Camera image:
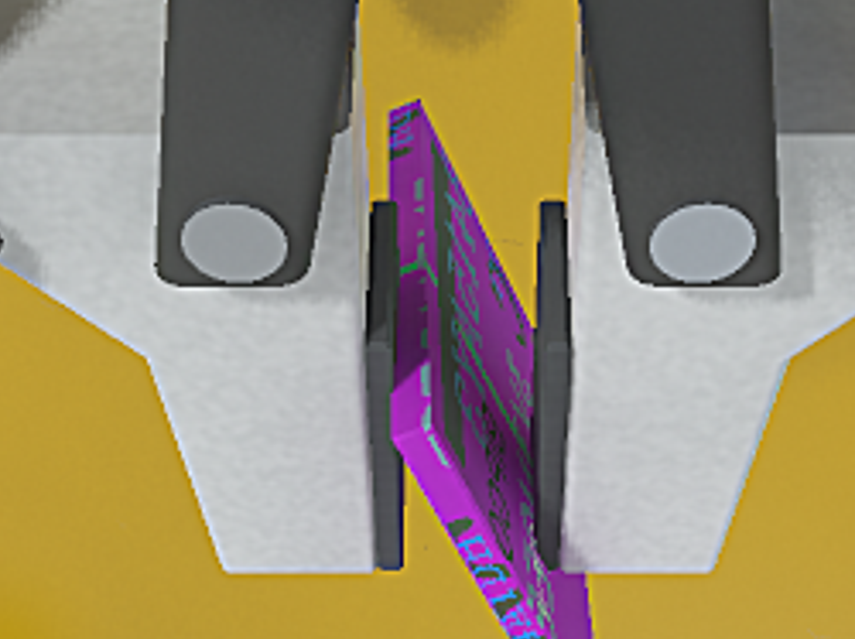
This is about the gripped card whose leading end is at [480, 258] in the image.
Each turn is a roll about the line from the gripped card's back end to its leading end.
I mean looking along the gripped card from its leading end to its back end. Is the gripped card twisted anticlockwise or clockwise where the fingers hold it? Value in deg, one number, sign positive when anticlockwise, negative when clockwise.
-23
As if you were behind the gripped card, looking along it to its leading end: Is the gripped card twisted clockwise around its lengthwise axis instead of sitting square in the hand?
no
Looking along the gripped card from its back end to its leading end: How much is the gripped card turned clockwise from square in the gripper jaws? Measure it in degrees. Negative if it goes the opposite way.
-23
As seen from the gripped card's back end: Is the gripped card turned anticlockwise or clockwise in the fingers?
anticlockwise
